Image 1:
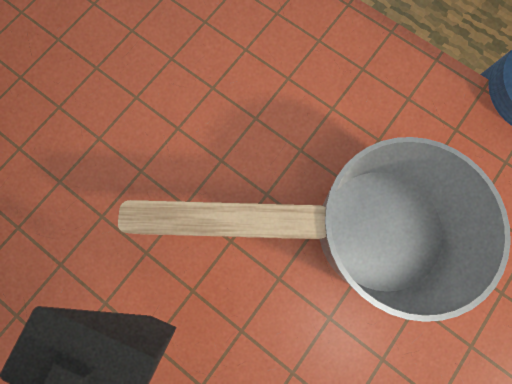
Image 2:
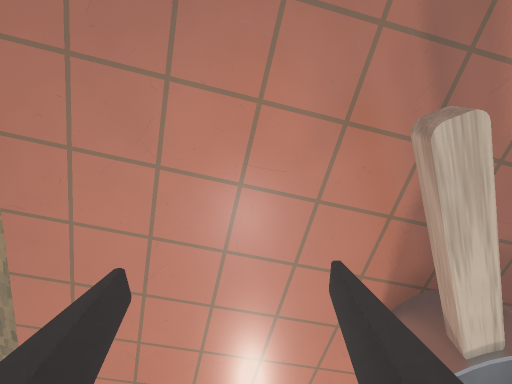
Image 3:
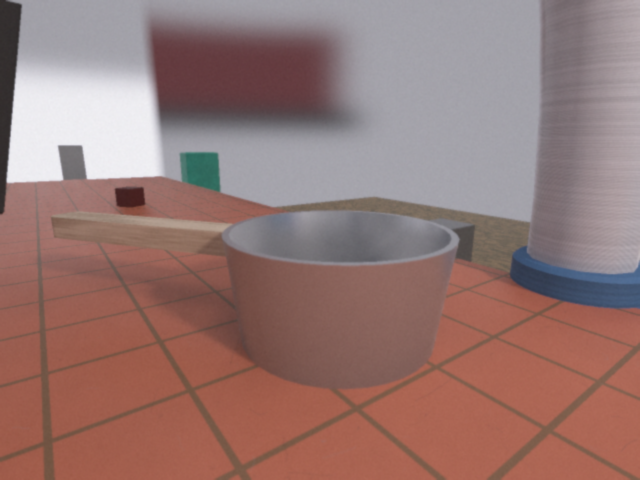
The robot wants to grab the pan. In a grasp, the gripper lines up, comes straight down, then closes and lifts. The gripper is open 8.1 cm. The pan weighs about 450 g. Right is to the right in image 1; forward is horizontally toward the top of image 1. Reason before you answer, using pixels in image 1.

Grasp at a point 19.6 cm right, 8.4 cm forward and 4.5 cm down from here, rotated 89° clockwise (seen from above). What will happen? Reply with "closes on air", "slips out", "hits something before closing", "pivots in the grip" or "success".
Open fingertips: (370, 226) and (474, 264)
Their height above the table: 2.3 cm
Way in: clear.
The fingers overlap it by 3.5 cm from their tips.
Width at the pads: 0.9 cm
Once gripped, the pads press on it about 5° from head-on.
Weight: about 450 g
Center of mass: (379, 227), 6.6 cm horizontally from the middle of where it's gripped
The pads can hold that.
Answer: success
